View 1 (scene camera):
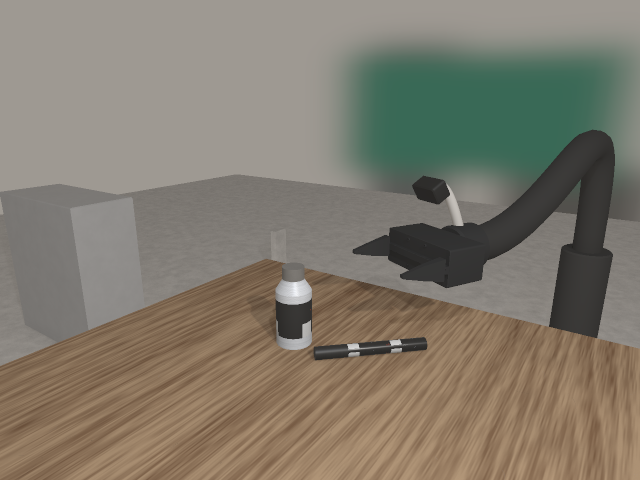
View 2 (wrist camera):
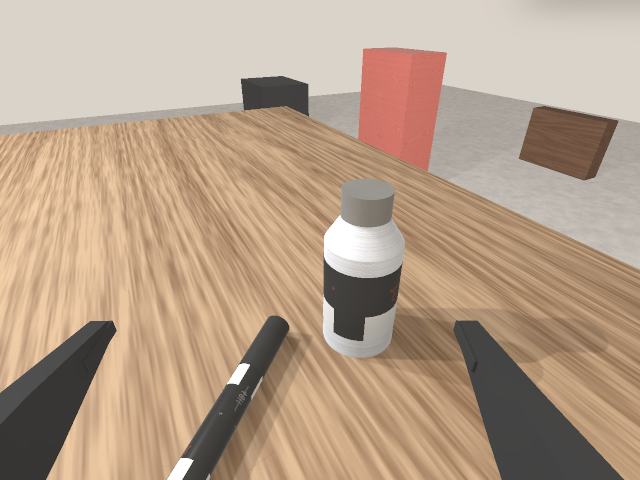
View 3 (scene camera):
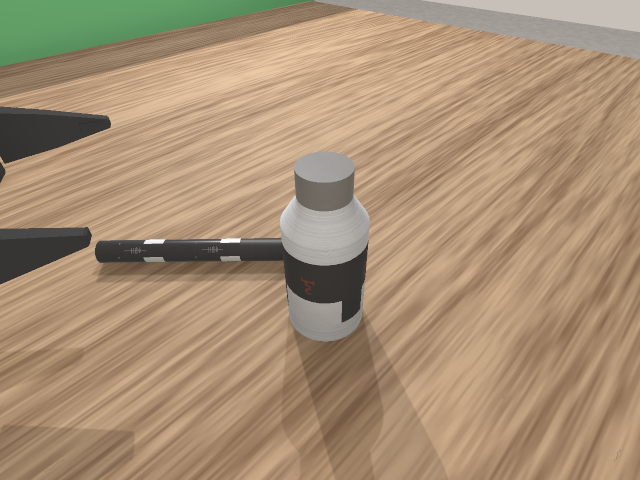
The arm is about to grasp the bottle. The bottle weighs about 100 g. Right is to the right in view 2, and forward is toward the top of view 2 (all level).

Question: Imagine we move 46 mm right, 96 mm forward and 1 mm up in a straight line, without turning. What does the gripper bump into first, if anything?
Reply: Nothing
